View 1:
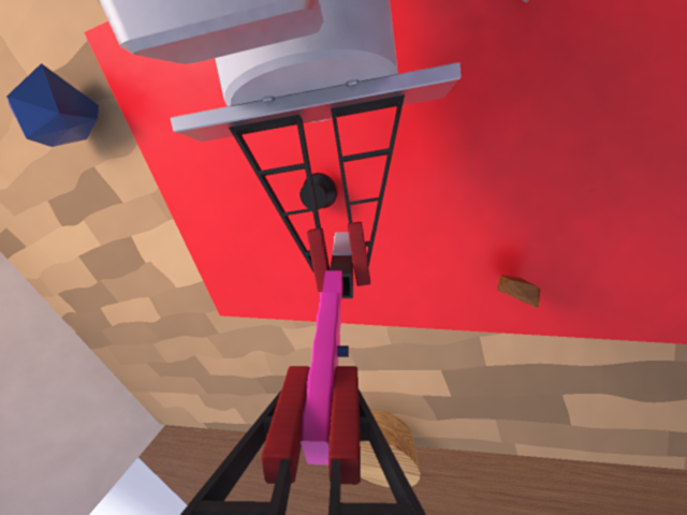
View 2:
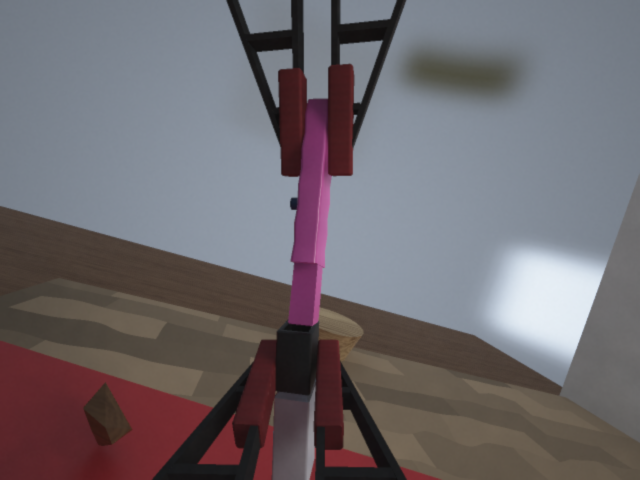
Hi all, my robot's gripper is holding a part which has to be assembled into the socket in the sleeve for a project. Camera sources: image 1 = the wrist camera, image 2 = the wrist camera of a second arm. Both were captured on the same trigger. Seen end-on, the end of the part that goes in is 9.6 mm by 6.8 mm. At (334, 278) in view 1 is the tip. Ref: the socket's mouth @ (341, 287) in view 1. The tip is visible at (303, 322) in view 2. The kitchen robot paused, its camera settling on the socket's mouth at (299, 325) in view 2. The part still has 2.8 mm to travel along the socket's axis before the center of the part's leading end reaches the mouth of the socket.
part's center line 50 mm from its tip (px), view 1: (322, 396)
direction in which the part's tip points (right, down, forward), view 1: [0.04, -0.63, 0.77]
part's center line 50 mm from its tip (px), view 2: (318, 158)
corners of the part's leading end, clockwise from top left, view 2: (288, 323), (296, 319), (317, 322), (312, 325)
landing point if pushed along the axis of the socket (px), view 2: (303, 332)
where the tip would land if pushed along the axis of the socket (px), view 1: (334, 275)

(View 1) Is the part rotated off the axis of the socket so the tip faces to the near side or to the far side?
near side

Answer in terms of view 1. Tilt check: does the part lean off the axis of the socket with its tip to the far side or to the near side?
near side

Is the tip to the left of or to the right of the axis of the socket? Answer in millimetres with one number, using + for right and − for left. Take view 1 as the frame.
-3.4

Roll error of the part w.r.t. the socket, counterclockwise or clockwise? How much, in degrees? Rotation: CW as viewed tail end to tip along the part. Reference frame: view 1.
0.0°

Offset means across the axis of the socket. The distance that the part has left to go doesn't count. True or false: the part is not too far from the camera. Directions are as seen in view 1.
True

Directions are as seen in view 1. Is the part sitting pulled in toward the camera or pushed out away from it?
Pulled in toward the camera, 5.7 mm.
